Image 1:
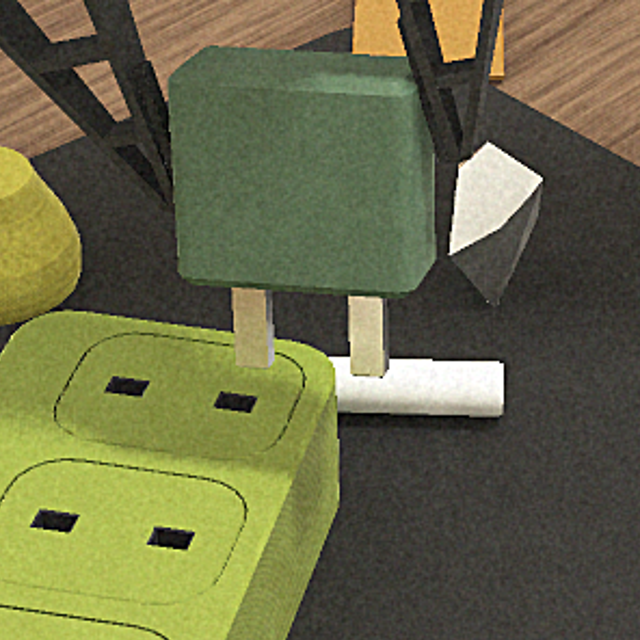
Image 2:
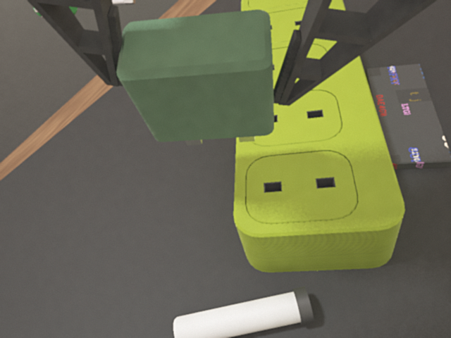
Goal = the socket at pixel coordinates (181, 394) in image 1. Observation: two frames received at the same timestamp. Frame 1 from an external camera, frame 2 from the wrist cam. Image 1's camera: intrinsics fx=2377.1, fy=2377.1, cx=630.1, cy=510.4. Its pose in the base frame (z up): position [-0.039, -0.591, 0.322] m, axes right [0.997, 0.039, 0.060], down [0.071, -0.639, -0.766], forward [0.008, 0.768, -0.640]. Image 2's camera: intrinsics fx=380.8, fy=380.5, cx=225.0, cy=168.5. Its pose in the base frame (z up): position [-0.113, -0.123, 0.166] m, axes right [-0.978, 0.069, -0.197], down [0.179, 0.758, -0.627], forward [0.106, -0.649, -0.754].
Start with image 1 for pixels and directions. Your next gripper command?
Swing the held piece's top 15 degrees to the near side, pivoting on its bottom. Move the held piece 25 mm left and 21 mm to the far side. Then slide it straight in.
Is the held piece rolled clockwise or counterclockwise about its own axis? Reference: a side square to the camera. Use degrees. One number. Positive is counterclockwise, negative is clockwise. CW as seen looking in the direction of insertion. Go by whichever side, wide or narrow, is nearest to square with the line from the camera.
-16
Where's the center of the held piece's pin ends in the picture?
(312, 369)
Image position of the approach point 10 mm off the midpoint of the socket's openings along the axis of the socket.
(178, 353)
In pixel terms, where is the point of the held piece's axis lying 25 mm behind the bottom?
(307, 241)
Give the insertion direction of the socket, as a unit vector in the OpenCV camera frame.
[-0.06, 0.77, 0.64]
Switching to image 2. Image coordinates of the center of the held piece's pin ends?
(220, 139)
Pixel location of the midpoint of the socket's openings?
(298, 184)
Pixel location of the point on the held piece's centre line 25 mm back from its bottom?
(211, 105)
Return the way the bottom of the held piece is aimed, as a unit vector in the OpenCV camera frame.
[0.13, 0.42, 0.90]
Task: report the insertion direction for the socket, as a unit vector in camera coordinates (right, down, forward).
[0.20, 0.63, 0.75]
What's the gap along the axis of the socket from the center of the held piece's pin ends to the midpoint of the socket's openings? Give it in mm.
20 mm
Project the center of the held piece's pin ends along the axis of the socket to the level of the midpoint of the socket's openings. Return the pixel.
(229, 169)
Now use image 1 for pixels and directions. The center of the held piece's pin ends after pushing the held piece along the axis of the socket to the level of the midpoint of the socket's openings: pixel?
(315, 453)
